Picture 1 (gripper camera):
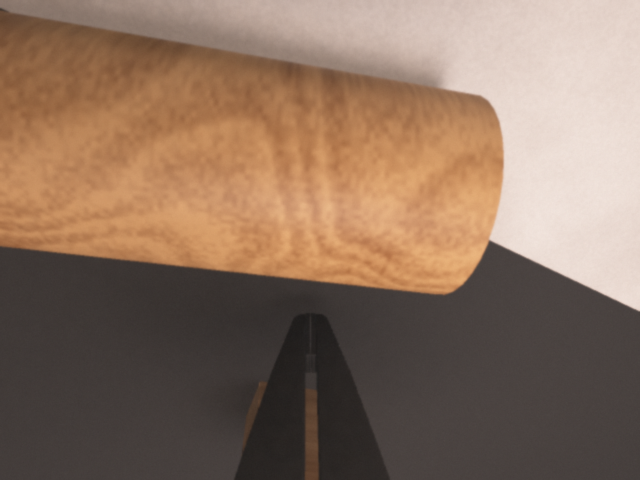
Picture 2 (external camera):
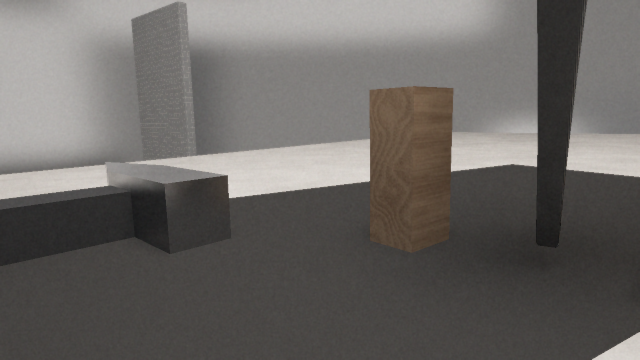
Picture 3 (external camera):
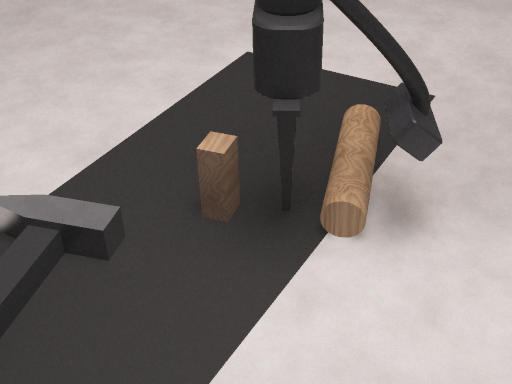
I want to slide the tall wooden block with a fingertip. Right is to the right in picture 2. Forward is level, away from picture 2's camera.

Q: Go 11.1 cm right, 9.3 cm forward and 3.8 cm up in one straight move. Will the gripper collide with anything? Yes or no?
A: No
